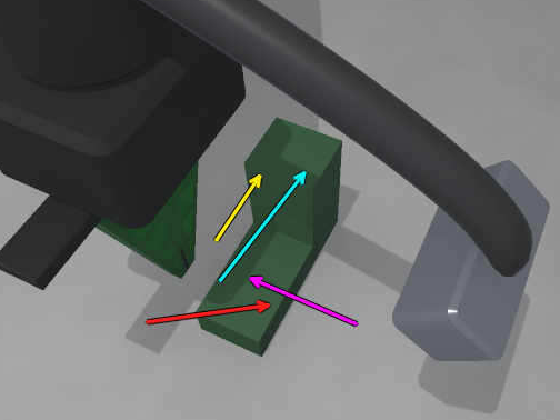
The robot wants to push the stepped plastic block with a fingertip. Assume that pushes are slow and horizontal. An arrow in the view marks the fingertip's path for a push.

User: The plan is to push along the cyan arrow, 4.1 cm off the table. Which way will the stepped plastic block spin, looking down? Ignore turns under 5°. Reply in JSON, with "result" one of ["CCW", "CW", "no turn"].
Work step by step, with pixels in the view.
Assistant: The push goes from (220, 280) to (304, 173).
In the view, it goes mostly up.
The center of mass is at (282, 227). Projected to the push's height, it's at (280, 203).
The push's line passes through the center of mass.
Pushing up, through the center of mass, slides it with almost no turn.
Answer: {"result": "no turn"}
